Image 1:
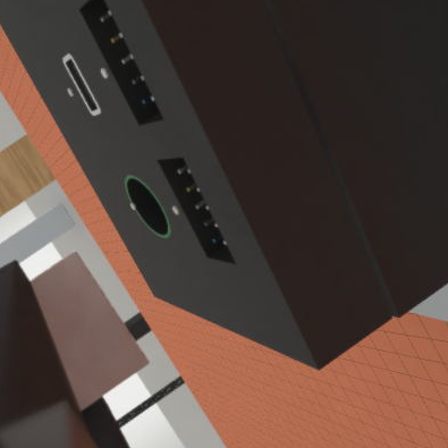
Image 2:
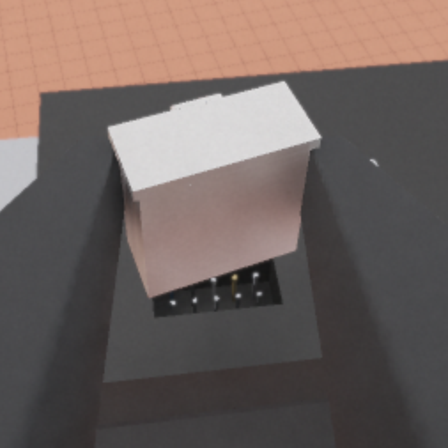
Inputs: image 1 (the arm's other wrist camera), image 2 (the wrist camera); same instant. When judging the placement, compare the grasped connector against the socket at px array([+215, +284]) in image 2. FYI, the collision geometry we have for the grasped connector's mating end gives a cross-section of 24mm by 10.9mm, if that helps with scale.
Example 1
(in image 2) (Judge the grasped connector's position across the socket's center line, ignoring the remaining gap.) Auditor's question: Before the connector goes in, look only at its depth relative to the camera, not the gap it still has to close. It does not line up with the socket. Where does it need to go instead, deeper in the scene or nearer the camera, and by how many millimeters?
Deeper in the scene, 10.0 mm

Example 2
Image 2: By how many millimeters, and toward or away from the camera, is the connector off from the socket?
10.0 mm toward the camera.

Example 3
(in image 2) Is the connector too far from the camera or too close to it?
Too close to the camera, by 10.0 mm.

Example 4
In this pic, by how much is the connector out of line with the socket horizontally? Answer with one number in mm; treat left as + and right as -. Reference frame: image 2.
+0.8 mm

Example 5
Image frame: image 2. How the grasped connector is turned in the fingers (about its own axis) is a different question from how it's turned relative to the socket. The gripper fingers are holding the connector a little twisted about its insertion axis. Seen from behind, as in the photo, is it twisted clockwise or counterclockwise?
Counterclockwise

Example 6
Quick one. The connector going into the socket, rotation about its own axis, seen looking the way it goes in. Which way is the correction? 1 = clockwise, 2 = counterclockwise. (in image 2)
1

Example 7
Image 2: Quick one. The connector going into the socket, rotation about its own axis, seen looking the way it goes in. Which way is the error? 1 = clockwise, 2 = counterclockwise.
2
